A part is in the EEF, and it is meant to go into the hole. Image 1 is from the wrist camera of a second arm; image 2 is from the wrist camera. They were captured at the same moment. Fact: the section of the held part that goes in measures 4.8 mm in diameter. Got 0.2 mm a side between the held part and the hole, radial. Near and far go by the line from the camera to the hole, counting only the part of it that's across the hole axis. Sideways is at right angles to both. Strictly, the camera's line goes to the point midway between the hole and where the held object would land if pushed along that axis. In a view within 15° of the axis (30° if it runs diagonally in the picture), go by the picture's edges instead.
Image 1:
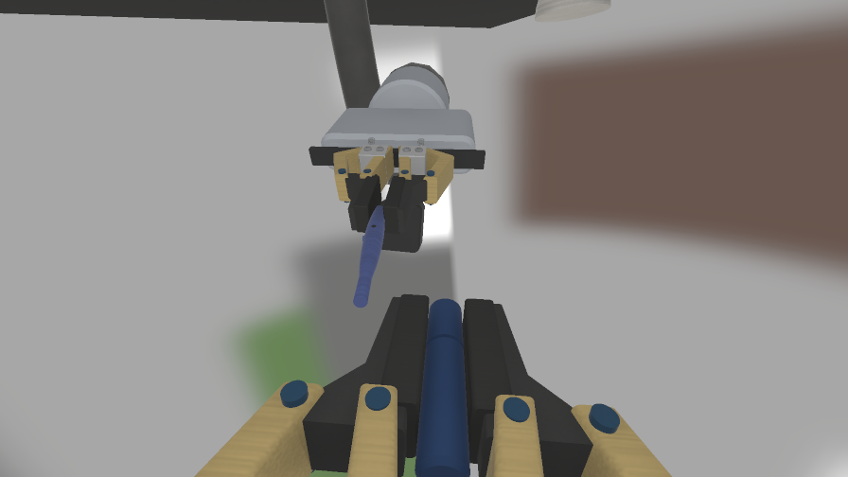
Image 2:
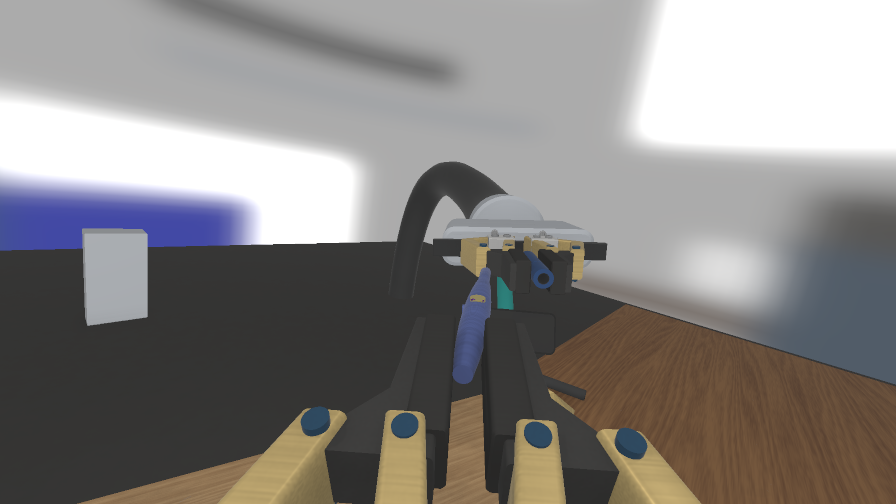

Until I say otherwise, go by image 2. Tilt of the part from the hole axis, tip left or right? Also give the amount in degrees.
Right, 7°
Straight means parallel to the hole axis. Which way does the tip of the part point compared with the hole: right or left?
Right
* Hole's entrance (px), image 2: (543, 278)
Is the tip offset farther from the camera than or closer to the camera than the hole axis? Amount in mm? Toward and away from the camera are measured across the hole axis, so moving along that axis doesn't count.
Closer, 17.7 mm
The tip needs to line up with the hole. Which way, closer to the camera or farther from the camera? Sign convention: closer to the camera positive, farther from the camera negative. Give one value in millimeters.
-17.7
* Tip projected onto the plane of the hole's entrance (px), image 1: (354, 317)
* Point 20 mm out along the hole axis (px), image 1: (445, 276)
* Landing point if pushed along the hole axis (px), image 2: (484, 268)
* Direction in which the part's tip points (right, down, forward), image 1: [0.05, 0.45, -0.89]
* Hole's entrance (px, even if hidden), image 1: (445, 311)
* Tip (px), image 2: (485, 272)
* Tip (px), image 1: (360, 302)
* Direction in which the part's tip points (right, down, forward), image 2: [0.16, -0.21, 0.96]
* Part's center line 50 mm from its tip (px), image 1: (374, 235)
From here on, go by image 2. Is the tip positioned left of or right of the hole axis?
Left
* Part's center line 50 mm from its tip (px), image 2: (475, 316)
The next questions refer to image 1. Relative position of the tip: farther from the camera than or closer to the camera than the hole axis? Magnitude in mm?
Farther, 9.2 mm
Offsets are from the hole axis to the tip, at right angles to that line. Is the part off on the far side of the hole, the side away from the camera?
Yes
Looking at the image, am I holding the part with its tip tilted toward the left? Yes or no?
No
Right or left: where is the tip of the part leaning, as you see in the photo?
right
